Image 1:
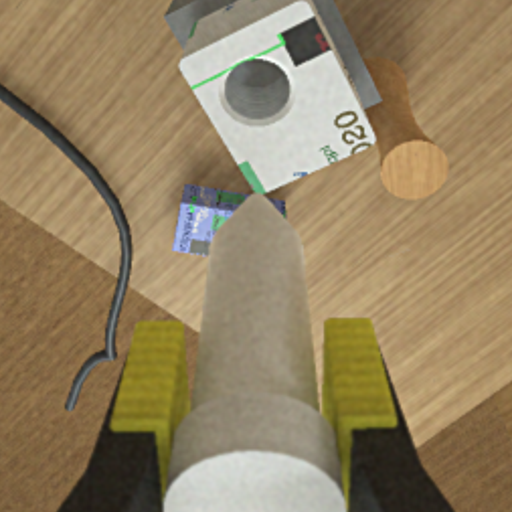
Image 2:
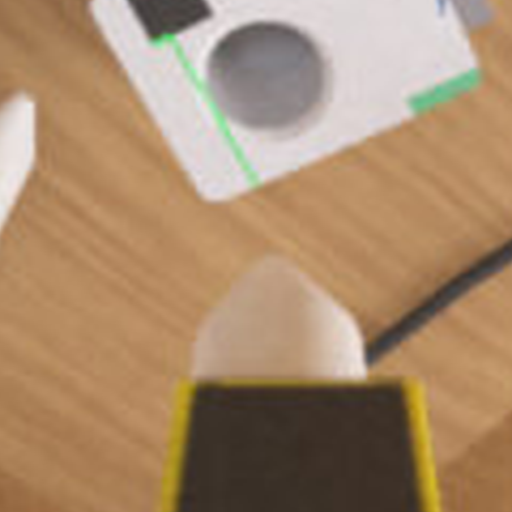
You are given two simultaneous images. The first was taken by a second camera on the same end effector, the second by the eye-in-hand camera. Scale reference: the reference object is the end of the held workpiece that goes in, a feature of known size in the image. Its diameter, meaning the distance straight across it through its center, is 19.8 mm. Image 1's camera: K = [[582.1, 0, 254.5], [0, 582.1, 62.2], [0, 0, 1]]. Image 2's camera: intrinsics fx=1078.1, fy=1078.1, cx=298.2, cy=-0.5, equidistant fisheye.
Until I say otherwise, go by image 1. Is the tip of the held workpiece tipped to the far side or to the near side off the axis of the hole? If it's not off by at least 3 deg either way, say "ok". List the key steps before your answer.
If it were straight, the held workpiece would be seen about 34° from end-on
It's seen about 35° from end-on
Its tail end leans 35 - 34 = 1° to the far side, so its tip points to the near side
Final answer: ok
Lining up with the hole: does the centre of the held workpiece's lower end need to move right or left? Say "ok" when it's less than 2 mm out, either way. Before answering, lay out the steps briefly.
Tip at [256, 201], hole at [257, 91]
Gap along the axis ≈ 61.1 mm
Pushed straight in, it lands at [256, 97]
Its miss has a component of 0.4 px left
Scale that way ≈ 2.97 px/mm
Offset = 0.4 / 2.97 = 0.1 mm
Final answer: ok
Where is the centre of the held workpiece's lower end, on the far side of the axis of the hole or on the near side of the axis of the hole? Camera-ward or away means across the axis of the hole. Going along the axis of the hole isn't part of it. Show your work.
Image 1: tip at [256, 201], hole at [257, 91]
Image 2: tip at [274, 269], hole at [264, 81]
Let g be the gap along the axis, d the offset away from image 1's camera, and s the offset to the right in image 1
s ≈ -0.1 mm
In image 1 it looks 26.2 mm out along the axis: 0.4 g + 0.92 d = 26.2
In image 2 it looks 2.1 mm across the axis (right is positive): 1.0 d - 0.02 s = 2.1
Solving: g = 60.7 mm, d = 2.1 mm
Final answer: far side
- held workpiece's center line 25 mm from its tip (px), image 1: [256, 276]
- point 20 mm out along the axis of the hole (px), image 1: [257, 118]
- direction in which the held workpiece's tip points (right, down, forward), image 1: [0.01, -0.38, 0.93]
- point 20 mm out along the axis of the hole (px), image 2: [262, 130]
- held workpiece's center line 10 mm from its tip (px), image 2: [276, 314]
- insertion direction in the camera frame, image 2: [-0.02, -0.34, 0.94]
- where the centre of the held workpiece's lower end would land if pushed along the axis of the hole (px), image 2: [275, 81]
